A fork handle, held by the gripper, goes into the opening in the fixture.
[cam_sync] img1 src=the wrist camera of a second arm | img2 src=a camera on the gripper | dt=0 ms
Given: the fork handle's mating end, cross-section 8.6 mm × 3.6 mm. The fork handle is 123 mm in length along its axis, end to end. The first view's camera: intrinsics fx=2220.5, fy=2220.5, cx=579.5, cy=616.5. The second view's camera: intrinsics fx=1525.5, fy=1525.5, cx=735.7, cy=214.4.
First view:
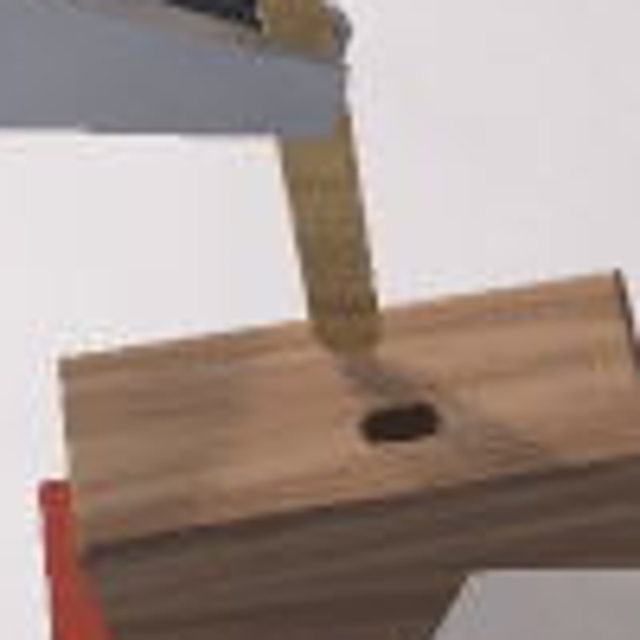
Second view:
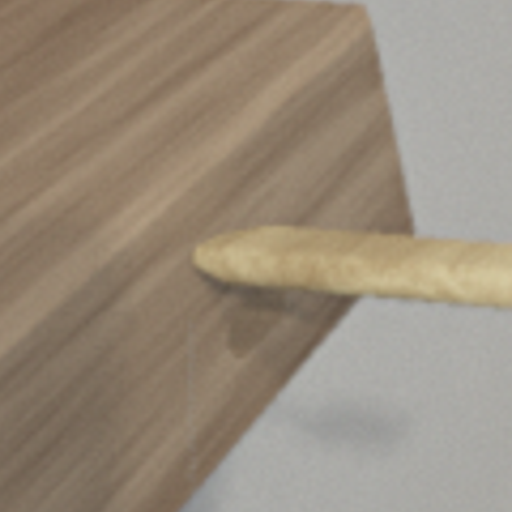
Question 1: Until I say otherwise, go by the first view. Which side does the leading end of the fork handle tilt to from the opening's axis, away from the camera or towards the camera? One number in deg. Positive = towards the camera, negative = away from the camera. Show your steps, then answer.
If it were straight, the fork handle would be seen about 34° from end-on
It's seen about 37° from end-on
Its back end leans 37 - 34 = 3° away from the camera, so its leading end points towards the camera
=> 3

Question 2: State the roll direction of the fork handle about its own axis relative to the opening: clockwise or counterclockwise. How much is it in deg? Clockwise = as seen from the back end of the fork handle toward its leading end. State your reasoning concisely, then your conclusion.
Across its leading end, its midline runs from (329, 351) to (370, 353)
Matched to the opening, that would run from (329, 355) to (370, 349)
So it's rolled about 14° clockwise
=> Clockwise, 14 degrees

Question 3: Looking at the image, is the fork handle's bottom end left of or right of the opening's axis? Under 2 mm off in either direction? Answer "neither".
Left

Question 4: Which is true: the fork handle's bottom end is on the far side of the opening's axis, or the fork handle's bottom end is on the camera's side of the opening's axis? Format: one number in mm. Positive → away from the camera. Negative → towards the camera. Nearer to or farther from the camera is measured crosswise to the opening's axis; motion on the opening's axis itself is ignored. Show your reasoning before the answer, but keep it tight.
The first view: leading end at (350, 352), opening at (400, 424)
The second view: leading end at (211, 251), opening at (257, 317)
Let g be the gap along the axis, d the offset away from the first view's camera, and s the offset to the right in the first view
s ≈ -4.8 mm
In the first view it looks 9.6 mm out along the axis: 0.53 g + 0.85 d + 0.01 s = 9.6
In the second view it looks -4.9 mm out along the axis: 0.84 g - 0.35 d + 0.42 s = -4.9
Solving: g = 1.0 mm, d = 10.7 mm
=> 10.7

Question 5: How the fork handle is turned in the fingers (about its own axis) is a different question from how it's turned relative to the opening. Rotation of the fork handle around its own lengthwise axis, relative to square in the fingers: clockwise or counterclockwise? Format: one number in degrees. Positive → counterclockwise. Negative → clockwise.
-4

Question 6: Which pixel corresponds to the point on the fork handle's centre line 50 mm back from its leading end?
(302, 67)

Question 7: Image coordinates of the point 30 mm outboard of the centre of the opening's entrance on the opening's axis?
(380, 281)

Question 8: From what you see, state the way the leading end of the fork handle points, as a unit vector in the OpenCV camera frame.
[0.01, 0.49, 0.87]

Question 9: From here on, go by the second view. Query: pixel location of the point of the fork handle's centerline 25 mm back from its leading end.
(460, 271)

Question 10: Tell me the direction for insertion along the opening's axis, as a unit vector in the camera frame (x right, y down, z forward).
[-0.95, -0.11, 0.28]

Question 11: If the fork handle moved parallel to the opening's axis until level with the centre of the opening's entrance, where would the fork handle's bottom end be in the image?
(202, 250)

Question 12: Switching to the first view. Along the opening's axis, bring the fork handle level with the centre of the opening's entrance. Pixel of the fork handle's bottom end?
(350, 356)

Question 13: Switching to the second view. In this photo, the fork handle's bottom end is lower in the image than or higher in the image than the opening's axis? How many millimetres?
Higher, 5.5 mm

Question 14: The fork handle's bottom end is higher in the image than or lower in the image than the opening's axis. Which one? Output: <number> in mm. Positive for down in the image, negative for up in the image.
-5.5
